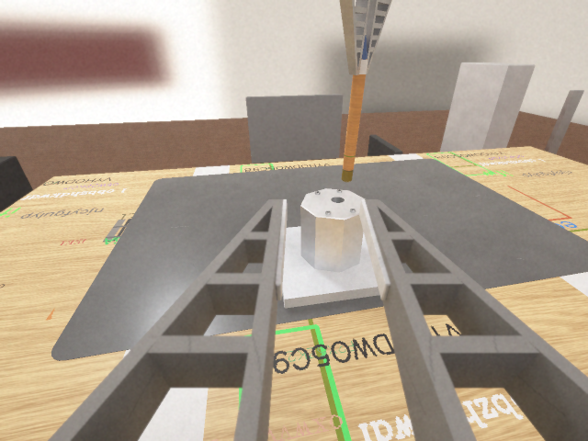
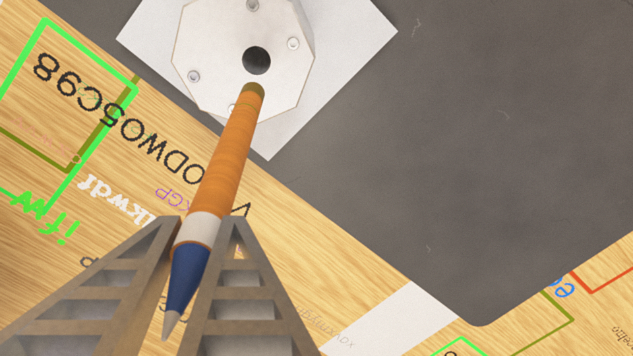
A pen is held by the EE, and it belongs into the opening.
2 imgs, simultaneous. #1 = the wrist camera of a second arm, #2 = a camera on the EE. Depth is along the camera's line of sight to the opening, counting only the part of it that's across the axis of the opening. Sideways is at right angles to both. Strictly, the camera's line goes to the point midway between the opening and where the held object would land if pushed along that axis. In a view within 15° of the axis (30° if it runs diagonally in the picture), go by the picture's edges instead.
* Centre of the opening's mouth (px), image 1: (337, 199)
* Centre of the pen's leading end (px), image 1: (346, 180)
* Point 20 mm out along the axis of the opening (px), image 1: (339, 177)
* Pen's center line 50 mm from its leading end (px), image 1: (354, 115)
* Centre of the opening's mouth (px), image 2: (256, 60)
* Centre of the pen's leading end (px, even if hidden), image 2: (253, 92)
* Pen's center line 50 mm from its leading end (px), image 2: (227, 162)
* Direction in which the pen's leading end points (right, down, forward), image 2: [0.00, -0.53, 0.85]
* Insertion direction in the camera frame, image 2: [-0.02, -0.48, 0.87]
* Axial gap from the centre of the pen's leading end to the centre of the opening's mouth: 19 mm
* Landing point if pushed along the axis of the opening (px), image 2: (258, 77)
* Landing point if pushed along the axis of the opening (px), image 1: (344, 201)
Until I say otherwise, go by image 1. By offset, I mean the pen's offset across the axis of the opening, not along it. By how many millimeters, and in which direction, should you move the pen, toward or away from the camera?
3 mm away from the camera
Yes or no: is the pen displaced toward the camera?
Yes
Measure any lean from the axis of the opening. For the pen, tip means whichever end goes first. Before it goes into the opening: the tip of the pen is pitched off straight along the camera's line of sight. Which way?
Away from the lens
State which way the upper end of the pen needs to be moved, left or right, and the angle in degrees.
Left, 2 degrees
